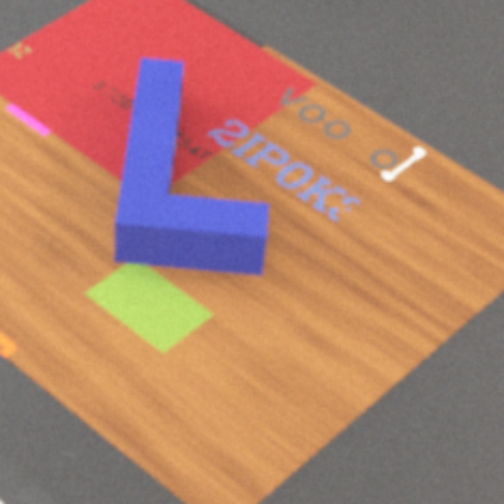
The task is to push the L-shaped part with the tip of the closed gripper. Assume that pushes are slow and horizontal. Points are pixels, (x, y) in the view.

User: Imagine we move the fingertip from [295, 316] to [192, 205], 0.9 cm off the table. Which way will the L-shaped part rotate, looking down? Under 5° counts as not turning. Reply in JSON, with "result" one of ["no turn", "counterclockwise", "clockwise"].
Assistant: {"result": "counterclockwise"}
